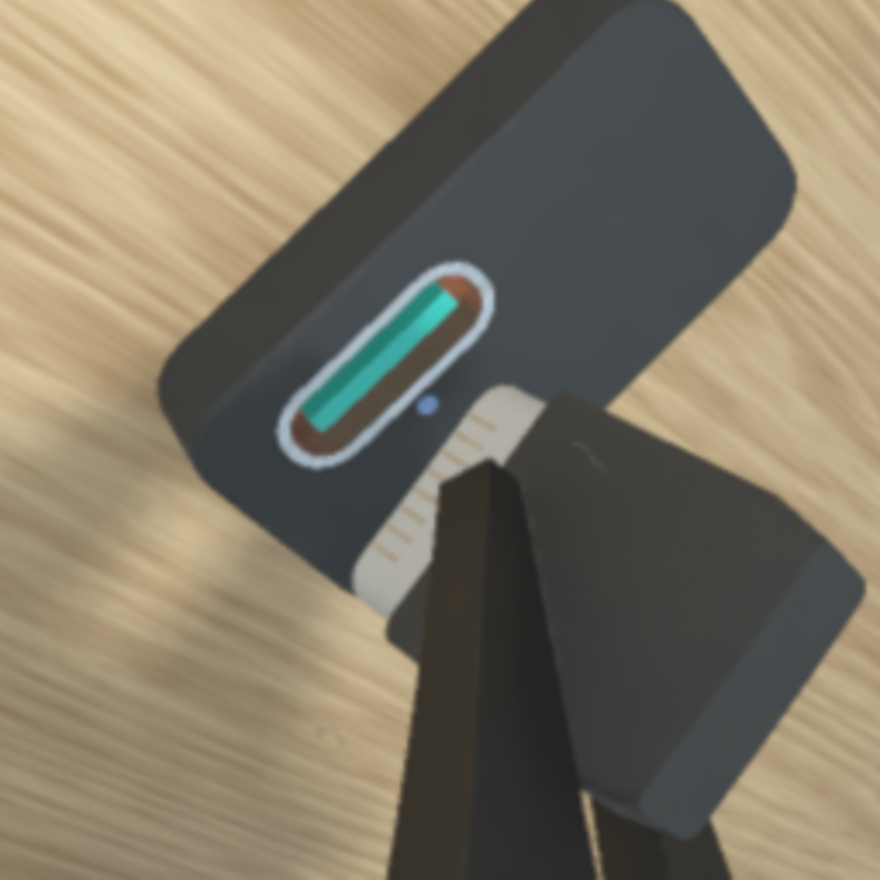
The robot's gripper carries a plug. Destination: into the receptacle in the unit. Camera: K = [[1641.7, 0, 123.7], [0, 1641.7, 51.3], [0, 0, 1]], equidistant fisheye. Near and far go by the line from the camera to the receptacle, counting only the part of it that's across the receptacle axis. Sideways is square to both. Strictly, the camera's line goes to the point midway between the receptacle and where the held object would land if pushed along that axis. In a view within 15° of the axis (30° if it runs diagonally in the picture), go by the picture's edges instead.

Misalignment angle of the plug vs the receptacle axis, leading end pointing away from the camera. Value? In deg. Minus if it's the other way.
2
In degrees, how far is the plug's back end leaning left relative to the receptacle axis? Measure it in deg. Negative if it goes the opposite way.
-14
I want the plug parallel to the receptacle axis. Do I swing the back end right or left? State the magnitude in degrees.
left, 14°
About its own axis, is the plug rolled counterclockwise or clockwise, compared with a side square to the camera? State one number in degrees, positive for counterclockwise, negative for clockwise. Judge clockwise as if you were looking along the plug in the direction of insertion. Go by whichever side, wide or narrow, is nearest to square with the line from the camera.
-5
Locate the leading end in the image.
(442, 497)
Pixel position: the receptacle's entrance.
(387, 367)
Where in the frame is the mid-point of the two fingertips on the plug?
(532, 520)
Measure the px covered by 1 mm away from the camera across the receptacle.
8.1
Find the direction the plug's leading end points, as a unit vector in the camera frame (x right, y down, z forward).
[-0.43, -0.16, 0.89]
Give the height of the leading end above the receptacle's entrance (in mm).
19.4 mm
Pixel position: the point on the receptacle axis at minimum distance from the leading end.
(479, 481)
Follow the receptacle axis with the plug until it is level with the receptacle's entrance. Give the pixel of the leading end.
(353, 380)
